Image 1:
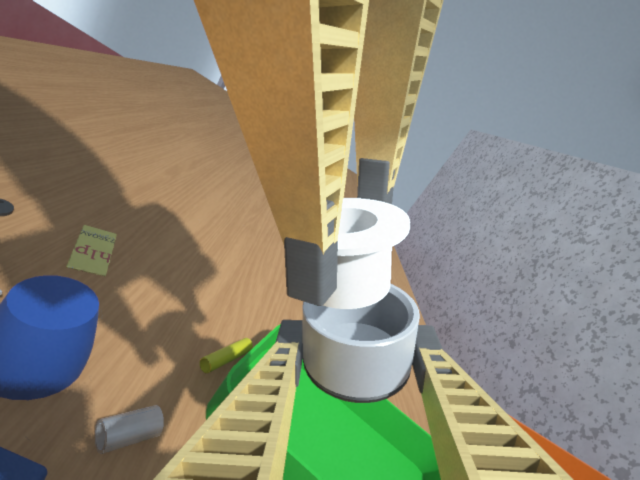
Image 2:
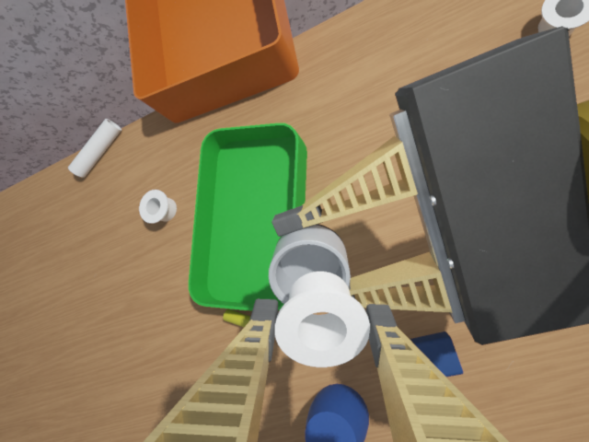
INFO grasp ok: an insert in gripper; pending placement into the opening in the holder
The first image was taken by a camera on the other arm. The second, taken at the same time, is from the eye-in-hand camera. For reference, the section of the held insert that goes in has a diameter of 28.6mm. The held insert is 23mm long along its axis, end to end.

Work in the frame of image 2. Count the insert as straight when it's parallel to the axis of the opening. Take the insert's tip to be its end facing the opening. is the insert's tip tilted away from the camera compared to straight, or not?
no
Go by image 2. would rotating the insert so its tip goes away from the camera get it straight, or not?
yes
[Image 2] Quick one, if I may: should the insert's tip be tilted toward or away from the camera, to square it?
Away
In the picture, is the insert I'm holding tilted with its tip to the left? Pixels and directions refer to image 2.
Yes
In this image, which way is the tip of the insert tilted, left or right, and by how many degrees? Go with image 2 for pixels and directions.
Left, 3 degrees
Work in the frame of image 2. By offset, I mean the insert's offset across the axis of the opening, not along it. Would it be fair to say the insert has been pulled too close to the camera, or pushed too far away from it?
pushed
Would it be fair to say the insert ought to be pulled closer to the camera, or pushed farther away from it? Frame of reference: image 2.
pulled
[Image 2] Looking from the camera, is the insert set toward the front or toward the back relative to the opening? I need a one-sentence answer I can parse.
It is set toward the back.
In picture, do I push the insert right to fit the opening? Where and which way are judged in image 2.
No
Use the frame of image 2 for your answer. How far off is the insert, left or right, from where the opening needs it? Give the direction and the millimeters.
5 mm right
